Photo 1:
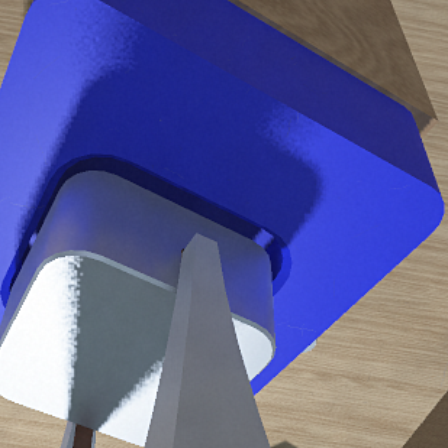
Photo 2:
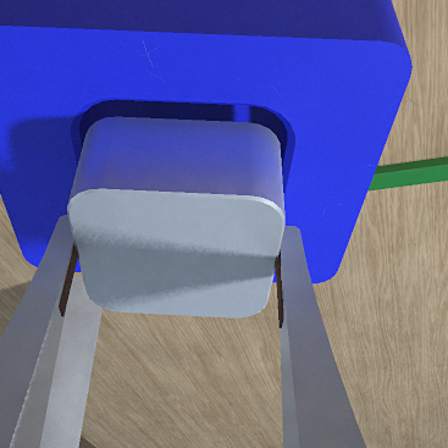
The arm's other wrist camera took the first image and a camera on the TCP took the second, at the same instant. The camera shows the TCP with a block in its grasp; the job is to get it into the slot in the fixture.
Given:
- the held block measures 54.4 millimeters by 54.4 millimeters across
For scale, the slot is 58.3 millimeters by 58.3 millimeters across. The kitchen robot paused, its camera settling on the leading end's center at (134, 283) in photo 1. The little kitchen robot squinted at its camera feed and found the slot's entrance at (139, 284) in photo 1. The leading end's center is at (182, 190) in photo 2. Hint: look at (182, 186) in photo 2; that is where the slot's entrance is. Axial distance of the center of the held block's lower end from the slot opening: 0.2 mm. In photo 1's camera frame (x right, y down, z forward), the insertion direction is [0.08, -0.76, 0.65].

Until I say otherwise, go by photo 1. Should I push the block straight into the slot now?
Yes. It's lined up and straight, so guide it straight in.
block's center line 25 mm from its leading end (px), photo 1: (124, 357)
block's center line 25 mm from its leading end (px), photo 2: (177, 254)
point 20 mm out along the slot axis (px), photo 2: (177, 237)
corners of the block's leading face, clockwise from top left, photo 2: (84, 115), (282, 124), (259, 248), (105, 240)
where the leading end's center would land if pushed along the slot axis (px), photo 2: (182, 189)
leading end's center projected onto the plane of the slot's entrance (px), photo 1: (135, 283)
